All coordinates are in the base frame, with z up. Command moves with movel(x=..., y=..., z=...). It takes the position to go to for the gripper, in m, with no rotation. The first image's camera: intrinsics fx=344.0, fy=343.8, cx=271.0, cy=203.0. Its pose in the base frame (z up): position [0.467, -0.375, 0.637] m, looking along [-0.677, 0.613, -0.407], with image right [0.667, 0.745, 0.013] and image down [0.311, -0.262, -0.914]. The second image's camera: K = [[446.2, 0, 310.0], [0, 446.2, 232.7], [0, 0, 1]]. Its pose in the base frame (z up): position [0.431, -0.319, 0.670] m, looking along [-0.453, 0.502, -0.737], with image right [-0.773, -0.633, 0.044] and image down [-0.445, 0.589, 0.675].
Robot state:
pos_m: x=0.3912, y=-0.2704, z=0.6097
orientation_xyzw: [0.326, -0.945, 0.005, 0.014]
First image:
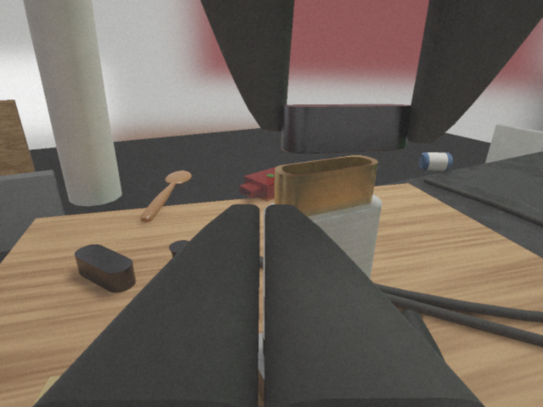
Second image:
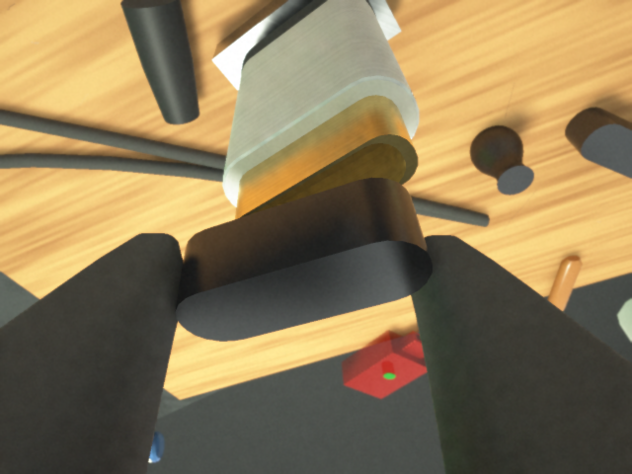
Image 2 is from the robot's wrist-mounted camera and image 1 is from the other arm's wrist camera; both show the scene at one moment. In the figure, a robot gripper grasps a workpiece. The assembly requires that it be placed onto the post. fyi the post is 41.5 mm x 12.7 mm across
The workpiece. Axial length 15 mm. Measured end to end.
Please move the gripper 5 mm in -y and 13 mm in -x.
movel(x=0.3782, y=-0.2754, z=0.6097)
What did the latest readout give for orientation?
[0.326, -0.945, 0.005, 0.014]
